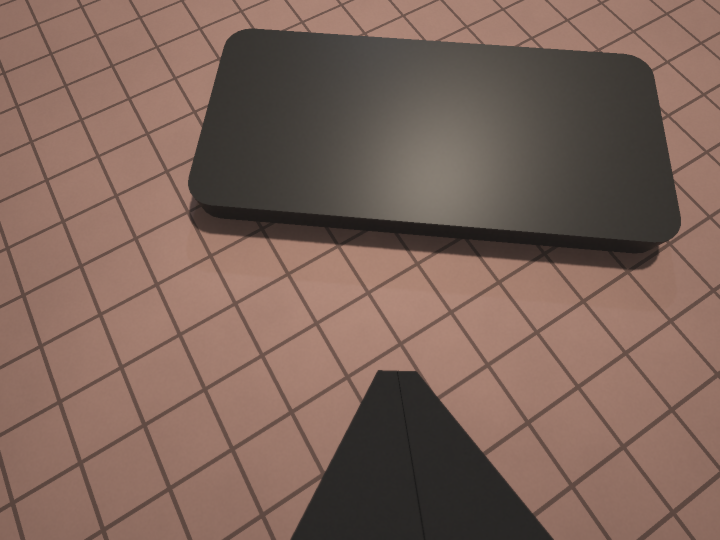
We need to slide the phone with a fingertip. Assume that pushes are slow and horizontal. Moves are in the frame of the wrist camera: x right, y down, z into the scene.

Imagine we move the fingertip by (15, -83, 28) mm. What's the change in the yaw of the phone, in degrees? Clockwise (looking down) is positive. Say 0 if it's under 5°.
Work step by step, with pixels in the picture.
The push goes from (395, 385) to (428, 134).
In the picture, it goes mostly up.
The center of mass is at (430, 132).
The push's line passes through the center of mass.
Pushing up, through the center of mass, slides it with almost no turn.
Answer: 0
